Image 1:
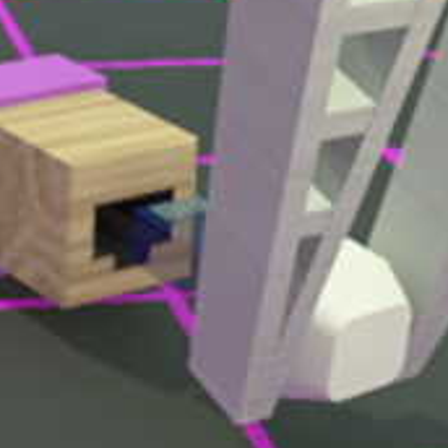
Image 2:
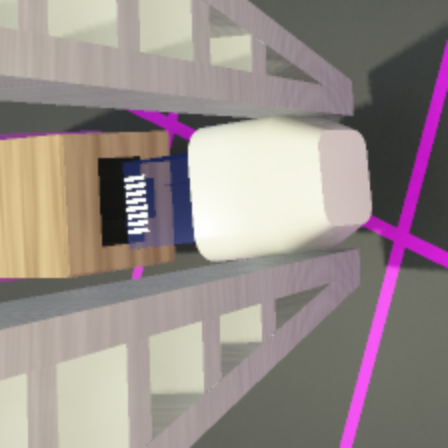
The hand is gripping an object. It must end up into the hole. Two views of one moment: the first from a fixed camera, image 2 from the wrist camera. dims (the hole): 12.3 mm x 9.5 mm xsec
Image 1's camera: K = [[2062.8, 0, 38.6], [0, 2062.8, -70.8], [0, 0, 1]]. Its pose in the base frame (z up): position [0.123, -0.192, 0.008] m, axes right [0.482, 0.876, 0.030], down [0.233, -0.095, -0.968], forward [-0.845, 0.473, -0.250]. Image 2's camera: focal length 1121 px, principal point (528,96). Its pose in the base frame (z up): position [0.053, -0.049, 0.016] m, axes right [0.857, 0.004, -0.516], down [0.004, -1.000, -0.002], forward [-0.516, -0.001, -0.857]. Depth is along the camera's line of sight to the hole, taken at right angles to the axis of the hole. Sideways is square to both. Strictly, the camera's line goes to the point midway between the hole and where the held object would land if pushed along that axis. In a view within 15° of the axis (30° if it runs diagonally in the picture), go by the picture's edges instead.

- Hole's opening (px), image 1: (133,223)
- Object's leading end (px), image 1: (167,225)
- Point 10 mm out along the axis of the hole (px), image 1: (182,251)
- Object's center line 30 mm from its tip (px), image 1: (345,335)
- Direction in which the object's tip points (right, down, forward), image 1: [-0.60, -0.30, 0.74]
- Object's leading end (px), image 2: (143,205)
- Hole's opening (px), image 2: (121,200)
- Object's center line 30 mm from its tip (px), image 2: (320,180)
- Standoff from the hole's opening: 7.7 mm
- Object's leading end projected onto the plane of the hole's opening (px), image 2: (106,206)
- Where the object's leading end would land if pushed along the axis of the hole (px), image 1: (130,204)

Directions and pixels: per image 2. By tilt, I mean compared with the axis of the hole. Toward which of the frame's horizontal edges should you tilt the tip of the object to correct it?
Toward the top edge

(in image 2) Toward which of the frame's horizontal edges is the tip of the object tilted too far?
Toward the bottom edge

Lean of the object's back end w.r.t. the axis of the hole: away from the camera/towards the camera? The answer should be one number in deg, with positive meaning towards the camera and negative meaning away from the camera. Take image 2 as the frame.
-5

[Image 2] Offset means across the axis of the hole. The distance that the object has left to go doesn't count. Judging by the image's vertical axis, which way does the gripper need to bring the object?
Up

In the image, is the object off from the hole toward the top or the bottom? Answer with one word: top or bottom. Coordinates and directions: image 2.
bottom

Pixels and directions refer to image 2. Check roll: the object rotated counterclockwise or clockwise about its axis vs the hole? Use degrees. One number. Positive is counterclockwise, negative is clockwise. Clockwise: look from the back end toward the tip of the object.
-2

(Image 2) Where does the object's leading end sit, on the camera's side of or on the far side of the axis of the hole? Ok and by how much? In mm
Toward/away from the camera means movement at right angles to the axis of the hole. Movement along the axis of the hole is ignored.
Camera's side, 2.7 mm

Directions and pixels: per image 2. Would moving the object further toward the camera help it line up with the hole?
No

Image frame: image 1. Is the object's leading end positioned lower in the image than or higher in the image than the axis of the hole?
Higher
